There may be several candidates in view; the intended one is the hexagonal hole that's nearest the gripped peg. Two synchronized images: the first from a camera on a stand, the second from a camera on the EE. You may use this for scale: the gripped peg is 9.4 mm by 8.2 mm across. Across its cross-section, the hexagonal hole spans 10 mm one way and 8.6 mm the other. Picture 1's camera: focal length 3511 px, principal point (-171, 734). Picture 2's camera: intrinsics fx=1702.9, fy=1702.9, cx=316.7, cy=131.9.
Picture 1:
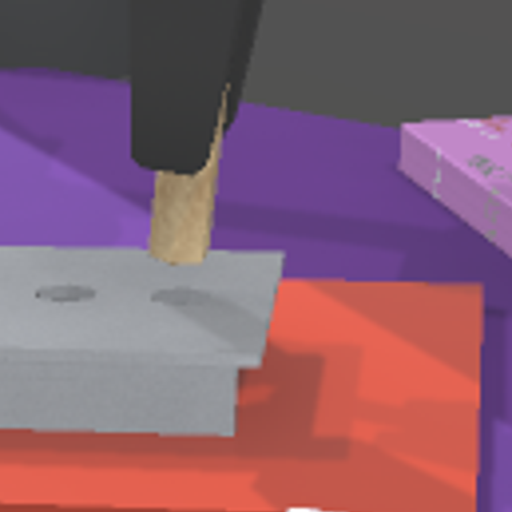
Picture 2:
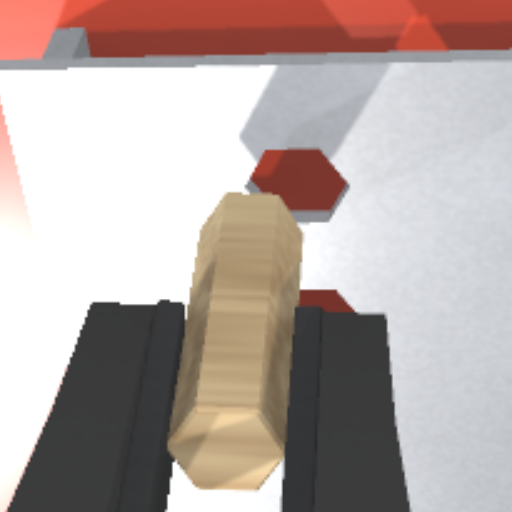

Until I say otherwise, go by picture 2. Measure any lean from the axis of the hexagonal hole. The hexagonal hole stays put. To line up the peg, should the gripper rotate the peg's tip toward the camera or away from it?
Rotate the tip 6.8° toward the camera.

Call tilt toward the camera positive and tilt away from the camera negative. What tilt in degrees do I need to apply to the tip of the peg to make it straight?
+6.8°

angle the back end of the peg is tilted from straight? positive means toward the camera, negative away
+6.8°

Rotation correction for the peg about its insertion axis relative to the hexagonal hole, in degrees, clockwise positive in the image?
-6.9

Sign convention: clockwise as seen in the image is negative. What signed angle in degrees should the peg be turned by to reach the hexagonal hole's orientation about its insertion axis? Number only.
6.9

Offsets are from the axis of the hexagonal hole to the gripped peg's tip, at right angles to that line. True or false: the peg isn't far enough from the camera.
False

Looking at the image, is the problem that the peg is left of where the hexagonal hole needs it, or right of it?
It's left of it.

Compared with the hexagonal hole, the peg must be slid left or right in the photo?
Right

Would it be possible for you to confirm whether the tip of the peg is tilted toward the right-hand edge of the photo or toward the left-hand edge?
It is tilted toward the left-hand edge.

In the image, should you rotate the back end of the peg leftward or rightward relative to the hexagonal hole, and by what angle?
Leftward, 3.6°
